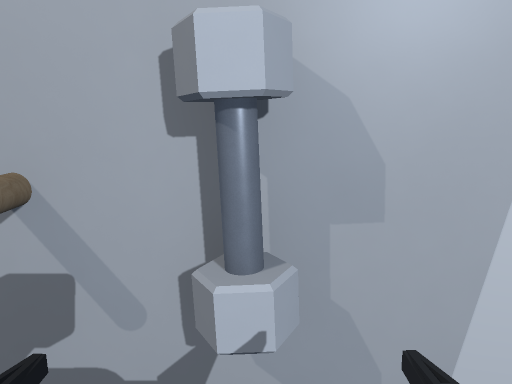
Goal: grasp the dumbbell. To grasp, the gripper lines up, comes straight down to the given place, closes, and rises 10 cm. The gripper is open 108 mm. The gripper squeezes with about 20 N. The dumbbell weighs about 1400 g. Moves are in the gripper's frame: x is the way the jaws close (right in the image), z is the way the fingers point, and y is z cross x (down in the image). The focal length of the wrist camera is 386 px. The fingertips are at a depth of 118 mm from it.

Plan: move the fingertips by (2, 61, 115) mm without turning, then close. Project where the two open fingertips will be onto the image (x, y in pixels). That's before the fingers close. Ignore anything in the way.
(158, 334) and (329, 333)

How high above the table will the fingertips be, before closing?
30 mm

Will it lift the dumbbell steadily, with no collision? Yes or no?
No
